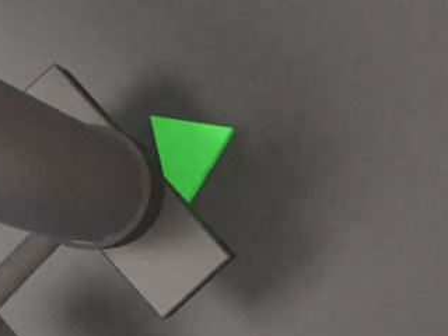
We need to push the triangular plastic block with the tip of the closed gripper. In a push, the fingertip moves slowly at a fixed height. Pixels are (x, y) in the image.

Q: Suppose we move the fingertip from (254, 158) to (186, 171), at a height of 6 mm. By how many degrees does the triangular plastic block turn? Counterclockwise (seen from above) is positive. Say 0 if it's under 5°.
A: -16
